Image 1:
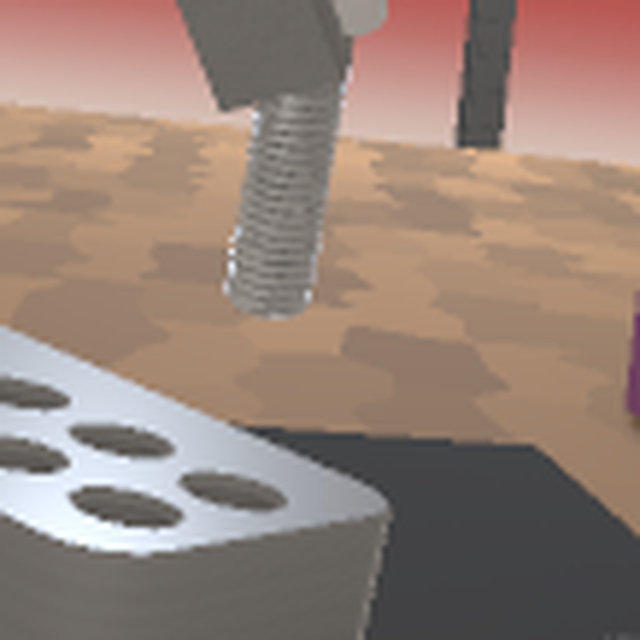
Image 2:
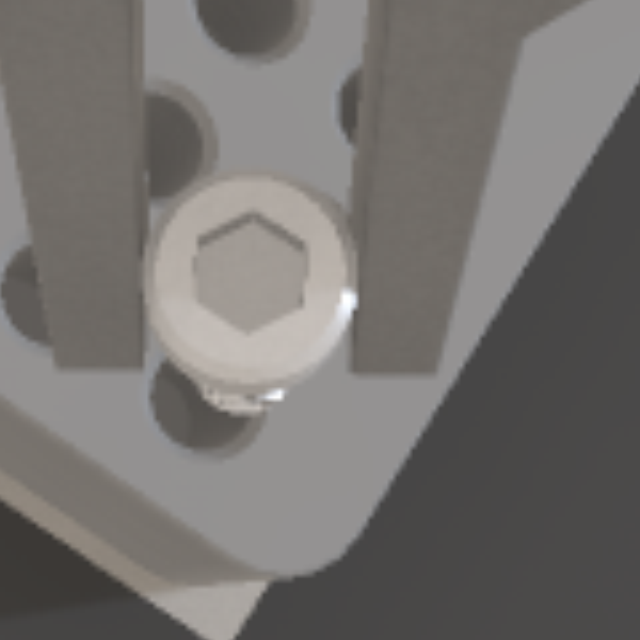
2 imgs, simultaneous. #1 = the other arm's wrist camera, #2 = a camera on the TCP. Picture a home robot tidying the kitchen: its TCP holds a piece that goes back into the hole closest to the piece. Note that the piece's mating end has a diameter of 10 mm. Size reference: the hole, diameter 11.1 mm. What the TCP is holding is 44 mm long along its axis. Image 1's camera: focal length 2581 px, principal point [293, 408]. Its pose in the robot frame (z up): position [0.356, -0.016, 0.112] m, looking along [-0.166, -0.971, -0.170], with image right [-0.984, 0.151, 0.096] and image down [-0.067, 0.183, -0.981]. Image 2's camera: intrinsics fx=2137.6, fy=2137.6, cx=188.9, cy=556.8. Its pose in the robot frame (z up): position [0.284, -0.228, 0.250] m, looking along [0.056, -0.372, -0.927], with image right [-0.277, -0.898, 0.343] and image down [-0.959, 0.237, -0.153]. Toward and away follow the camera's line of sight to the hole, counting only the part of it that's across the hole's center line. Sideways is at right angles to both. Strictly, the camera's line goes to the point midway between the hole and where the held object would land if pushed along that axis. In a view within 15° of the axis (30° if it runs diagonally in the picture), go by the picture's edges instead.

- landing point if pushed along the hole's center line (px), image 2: [171, 392]
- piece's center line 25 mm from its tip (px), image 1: [299, 102]

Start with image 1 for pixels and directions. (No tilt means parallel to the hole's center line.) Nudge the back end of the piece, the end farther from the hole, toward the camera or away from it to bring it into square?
Away from it

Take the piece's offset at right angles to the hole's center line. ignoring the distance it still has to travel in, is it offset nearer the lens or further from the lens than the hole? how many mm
nearer the lens, 3.6 mm

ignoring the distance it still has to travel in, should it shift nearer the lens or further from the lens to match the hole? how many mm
further from the lens, 3.6 mm

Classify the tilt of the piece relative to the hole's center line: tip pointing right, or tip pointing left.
right
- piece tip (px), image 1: [267, 299]
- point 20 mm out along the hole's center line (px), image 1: [266, 329]
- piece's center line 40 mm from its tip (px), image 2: [249, 283]
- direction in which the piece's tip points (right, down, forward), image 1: [-0.15, 0.84, 0.52]
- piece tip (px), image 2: [242, 361]
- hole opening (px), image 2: [205, 396]
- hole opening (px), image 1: [233, 491]
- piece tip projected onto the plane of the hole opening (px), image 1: [226, 498]

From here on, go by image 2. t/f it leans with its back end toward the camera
true

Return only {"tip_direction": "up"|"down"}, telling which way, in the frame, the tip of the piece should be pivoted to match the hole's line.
{"tip_direction": "up"}

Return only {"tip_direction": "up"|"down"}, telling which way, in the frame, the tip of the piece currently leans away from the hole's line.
{"tip_direction": "down"}
